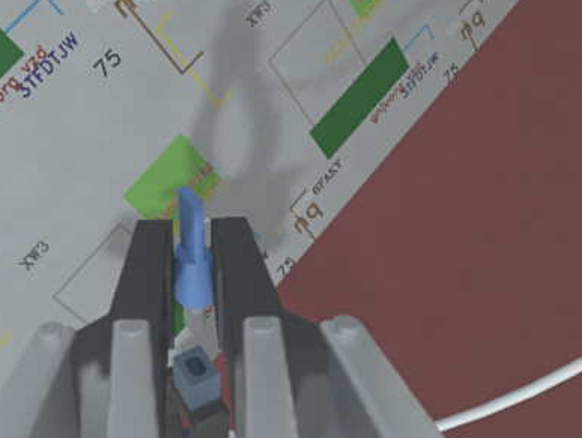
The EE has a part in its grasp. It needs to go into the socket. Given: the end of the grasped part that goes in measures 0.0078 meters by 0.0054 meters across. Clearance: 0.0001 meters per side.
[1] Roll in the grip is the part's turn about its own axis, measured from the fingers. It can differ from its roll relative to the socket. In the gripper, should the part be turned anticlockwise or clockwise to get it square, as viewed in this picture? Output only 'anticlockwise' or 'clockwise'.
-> clockwise
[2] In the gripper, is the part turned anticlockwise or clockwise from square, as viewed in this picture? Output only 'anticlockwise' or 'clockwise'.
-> anticlockwise
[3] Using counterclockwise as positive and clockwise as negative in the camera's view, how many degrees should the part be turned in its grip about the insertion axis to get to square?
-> -28°
